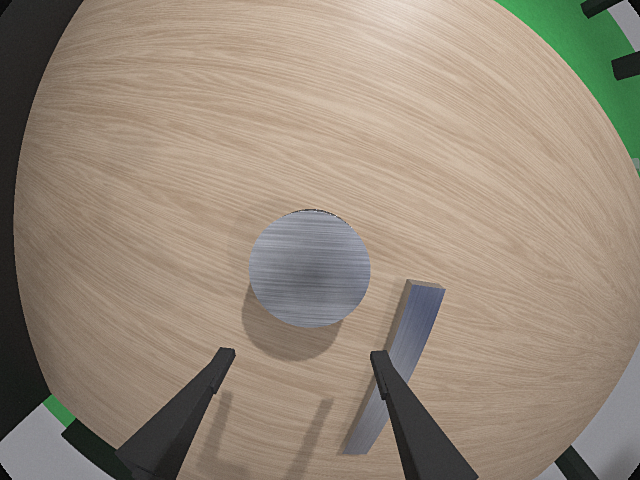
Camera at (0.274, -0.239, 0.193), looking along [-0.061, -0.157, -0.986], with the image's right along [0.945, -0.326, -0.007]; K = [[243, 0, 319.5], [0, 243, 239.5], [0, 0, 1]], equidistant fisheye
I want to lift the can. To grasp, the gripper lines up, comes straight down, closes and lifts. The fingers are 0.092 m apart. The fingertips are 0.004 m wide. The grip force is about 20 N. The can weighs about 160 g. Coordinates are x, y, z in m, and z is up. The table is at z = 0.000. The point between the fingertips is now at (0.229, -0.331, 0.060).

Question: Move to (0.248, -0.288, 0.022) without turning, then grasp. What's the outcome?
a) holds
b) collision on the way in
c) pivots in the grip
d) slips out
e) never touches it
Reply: a

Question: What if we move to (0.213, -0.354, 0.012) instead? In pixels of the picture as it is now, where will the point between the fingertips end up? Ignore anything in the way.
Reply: (297, 347)
